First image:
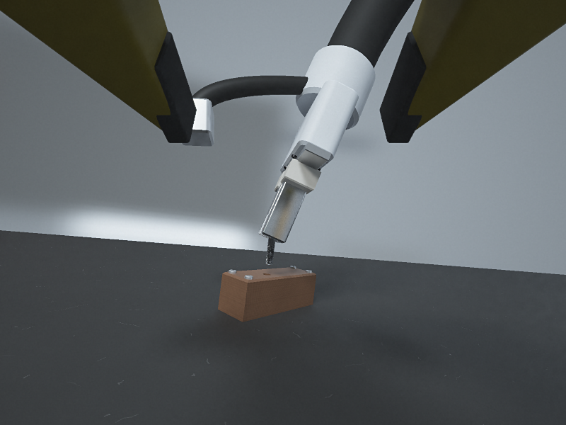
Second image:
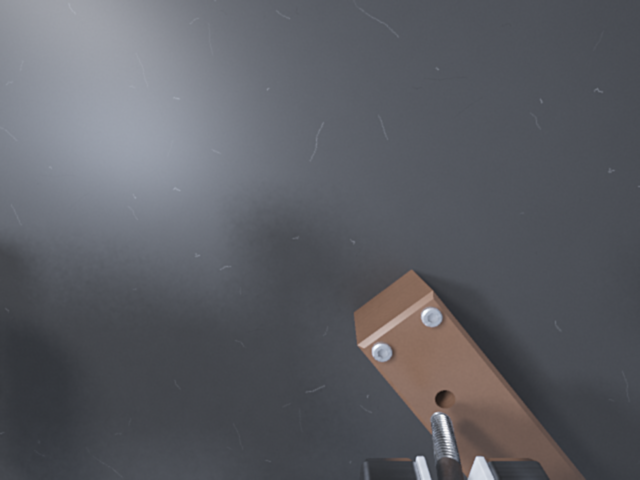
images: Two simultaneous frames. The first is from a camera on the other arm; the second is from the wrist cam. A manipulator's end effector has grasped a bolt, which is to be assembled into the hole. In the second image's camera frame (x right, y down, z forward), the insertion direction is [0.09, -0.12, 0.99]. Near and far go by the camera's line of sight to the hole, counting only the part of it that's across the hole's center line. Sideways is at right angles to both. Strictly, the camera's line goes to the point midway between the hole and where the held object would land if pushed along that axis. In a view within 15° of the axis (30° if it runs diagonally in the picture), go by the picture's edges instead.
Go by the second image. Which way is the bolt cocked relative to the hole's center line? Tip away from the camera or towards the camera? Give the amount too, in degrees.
7° away
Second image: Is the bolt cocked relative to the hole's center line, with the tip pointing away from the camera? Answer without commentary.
yes
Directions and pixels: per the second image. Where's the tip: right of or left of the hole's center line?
left
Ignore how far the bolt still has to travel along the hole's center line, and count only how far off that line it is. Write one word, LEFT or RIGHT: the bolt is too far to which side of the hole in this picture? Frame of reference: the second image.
LEFT
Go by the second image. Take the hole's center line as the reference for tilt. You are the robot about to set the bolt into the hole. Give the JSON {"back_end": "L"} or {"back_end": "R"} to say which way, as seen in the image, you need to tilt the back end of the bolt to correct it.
{"back_end": "R"}
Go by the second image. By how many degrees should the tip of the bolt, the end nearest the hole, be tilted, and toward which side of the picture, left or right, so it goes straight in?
10° to the left
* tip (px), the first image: (269, 263)
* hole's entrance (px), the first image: (266, 274)
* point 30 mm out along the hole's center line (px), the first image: (271, 238)
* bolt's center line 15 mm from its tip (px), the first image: (271, 246)
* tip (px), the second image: (441, 421)
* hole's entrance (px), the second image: (445, 399)
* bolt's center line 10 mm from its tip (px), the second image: (445, 447)
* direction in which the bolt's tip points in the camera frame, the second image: [0.29, -0.08, 0.95]
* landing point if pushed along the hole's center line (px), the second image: (431, 399)
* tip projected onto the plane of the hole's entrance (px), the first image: (267, 275)
